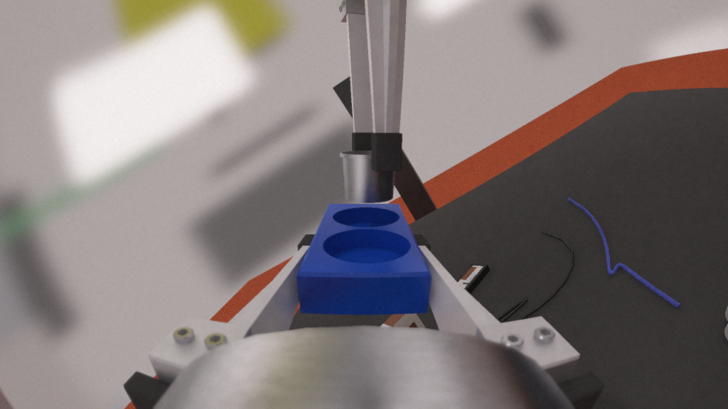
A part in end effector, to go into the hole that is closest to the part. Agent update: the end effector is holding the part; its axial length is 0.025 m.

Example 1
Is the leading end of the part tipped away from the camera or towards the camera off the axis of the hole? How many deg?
0°
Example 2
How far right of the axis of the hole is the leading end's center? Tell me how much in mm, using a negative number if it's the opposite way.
2
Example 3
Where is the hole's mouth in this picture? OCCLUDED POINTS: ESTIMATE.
[366, 216]
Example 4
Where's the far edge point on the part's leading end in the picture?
[368, 191]
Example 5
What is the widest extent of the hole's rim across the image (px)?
67 px
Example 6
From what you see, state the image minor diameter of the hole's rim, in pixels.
20 px
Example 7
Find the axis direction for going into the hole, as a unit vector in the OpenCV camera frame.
[0.00, 0.97, 0.26]
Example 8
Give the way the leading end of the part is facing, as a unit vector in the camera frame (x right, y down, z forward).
[0.00, 0.97, 0.26]
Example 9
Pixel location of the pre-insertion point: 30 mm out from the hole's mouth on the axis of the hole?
[366, 163]
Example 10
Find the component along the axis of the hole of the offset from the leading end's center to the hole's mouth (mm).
11 mm
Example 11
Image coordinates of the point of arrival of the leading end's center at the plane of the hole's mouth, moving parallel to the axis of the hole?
[368, 214]
